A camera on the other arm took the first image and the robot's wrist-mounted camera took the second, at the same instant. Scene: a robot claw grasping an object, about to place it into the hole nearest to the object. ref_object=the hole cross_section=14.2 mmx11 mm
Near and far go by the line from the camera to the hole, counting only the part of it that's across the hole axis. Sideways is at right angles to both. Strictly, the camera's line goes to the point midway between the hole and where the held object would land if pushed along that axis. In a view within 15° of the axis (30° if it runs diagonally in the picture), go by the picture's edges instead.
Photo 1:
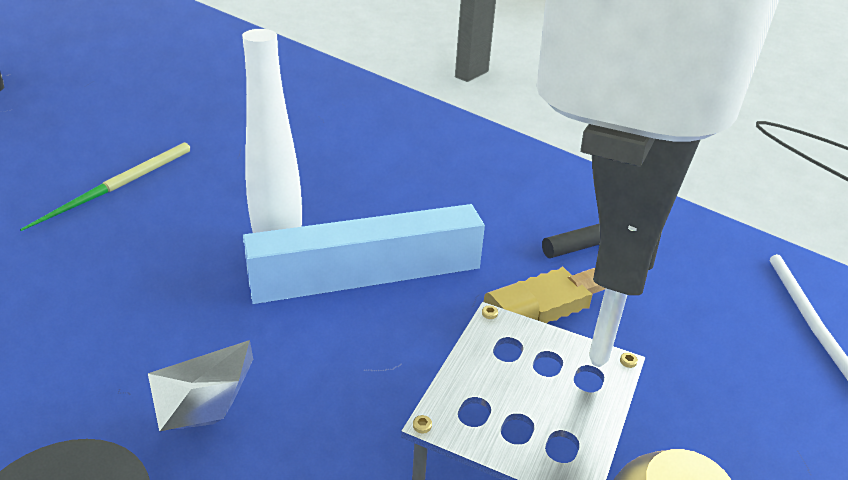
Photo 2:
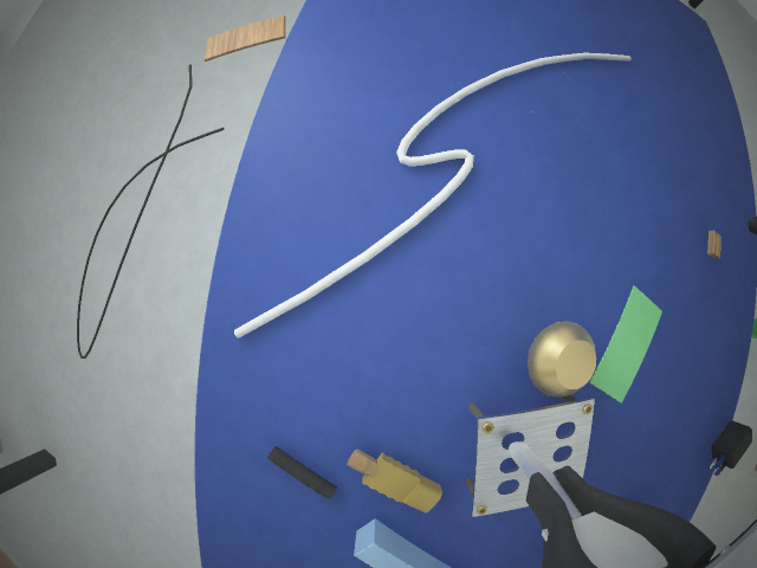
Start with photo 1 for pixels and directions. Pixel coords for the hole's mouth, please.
(589,378)
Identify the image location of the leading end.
(597,360)
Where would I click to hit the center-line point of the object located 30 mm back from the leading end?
(613,301)
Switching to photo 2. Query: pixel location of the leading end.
(514,445)
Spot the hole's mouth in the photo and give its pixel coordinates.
(513,441)
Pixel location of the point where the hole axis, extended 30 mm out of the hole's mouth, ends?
(533,465)
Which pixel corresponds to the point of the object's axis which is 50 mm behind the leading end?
(554,493)
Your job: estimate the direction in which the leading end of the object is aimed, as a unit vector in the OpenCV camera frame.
[0.02, 0.02, 1.00]
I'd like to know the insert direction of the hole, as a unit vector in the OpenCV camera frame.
[0.02, 0.02, 1.00]
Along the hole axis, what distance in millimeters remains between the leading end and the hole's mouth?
8 mm
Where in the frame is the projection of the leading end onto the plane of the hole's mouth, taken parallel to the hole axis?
(509,439)
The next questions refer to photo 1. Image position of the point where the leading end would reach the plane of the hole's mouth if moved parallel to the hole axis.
(593,375)
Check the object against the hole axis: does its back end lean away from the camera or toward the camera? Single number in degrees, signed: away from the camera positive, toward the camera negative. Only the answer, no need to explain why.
0.0
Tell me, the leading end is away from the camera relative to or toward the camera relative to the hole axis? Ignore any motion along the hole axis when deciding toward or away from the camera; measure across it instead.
away
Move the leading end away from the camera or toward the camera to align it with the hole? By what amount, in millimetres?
toward, 2 mm
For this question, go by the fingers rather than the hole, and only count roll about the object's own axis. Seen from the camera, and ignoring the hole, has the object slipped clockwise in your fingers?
No
